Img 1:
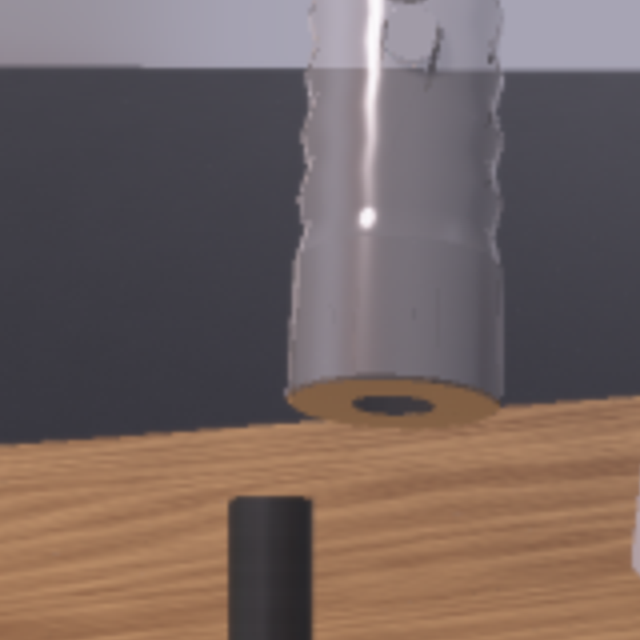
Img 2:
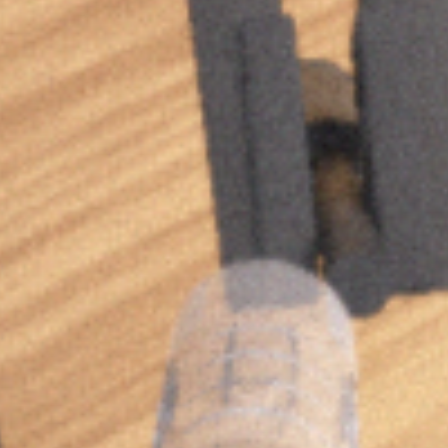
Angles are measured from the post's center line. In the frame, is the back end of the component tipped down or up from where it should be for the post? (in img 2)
down
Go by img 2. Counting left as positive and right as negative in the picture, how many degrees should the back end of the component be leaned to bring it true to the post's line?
-2.3°
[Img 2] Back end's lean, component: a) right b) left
b
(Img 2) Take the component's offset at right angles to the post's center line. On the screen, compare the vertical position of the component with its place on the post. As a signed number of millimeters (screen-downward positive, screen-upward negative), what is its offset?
+3.7 mm
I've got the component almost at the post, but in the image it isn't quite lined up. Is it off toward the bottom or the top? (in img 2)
bottom
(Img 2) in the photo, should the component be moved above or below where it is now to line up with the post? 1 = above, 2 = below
1
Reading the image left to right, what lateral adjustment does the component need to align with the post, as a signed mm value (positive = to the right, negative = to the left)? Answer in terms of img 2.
+9.2 mm
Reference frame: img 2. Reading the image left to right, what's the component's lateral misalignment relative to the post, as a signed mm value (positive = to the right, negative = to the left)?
-9.2 mm
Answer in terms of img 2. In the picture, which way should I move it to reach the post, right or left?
right
